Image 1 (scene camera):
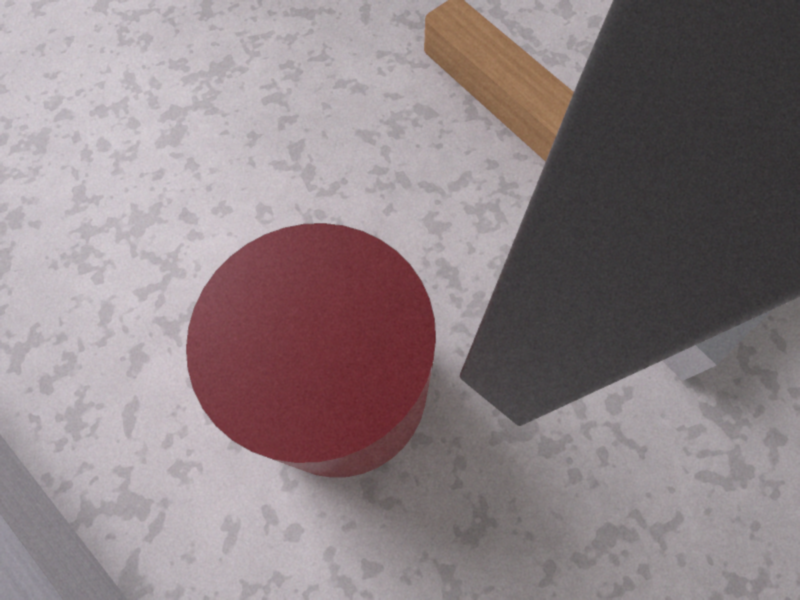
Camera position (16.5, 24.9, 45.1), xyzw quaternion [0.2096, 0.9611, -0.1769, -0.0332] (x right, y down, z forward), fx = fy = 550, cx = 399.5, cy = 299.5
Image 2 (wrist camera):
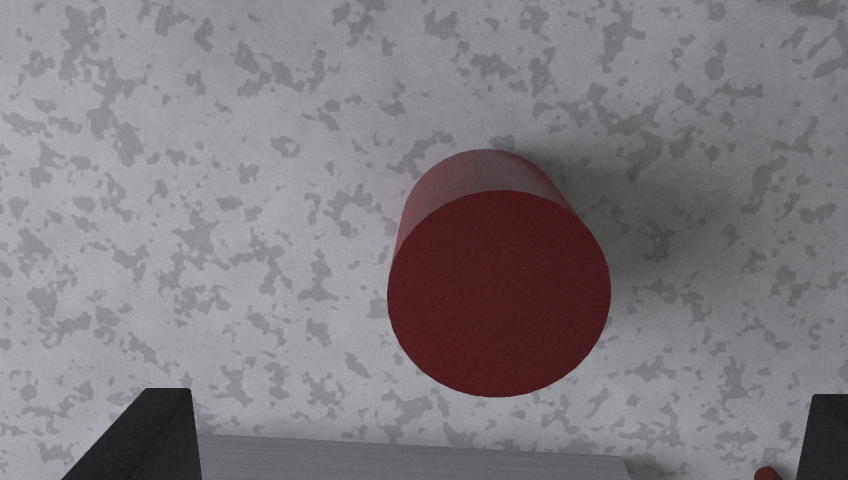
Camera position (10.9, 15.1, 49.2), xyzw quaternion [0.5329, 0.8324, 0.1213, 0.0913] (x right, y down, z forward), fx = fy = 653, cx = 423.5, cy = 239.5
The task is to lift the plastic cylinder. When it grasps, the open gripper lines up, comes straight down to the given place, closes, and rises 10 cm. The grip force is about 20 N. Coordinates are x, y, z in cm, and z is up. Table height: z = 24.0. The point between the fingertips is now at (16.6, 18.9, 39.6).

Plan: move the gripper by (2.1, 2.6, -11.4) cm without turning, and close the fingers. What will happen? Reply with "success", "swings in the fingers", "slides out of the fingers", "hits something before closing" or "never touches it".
success
